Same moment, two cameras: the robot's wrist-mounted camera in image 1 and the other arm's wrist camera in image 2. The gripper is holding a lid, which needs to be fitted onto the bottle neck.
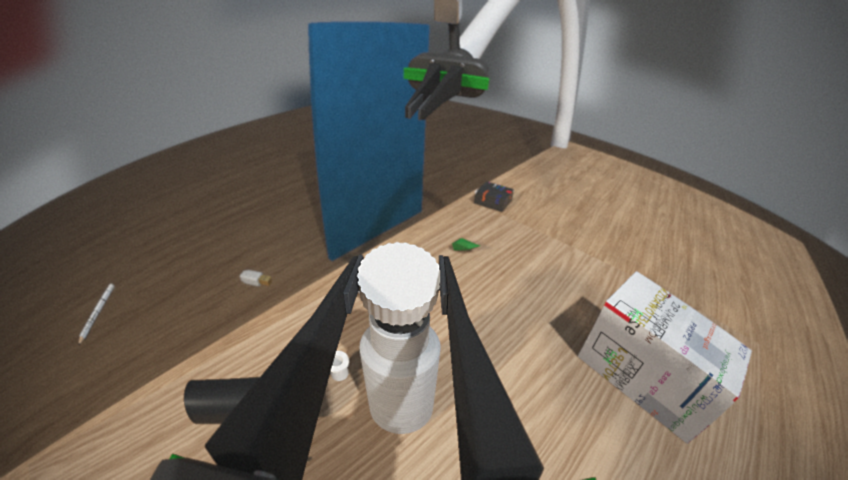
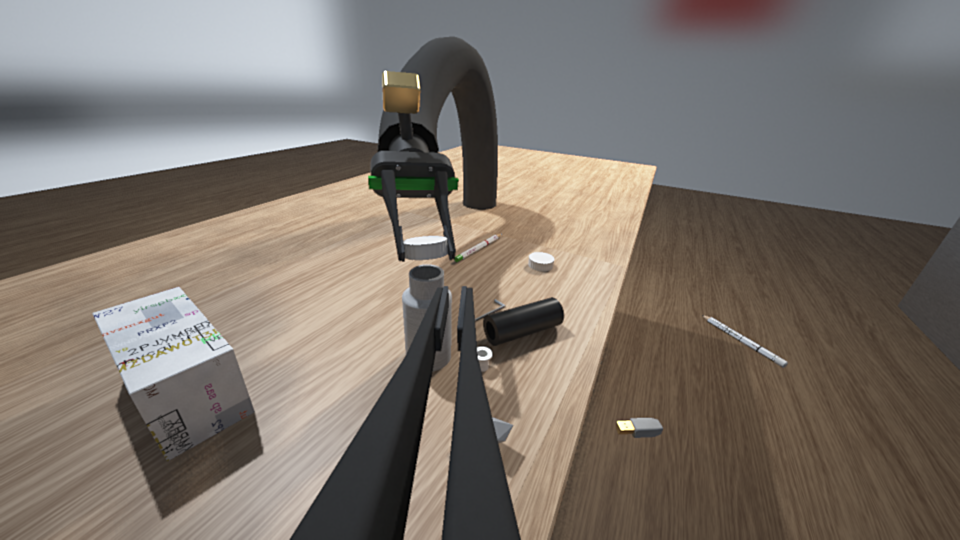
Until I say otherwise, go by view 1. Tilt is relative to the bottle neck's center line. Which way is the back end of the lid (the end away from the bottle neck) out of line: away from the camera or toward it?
Toward it

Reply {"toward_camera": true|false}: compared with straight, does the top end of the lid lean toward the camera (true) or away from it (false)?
{"toward_camera": true}
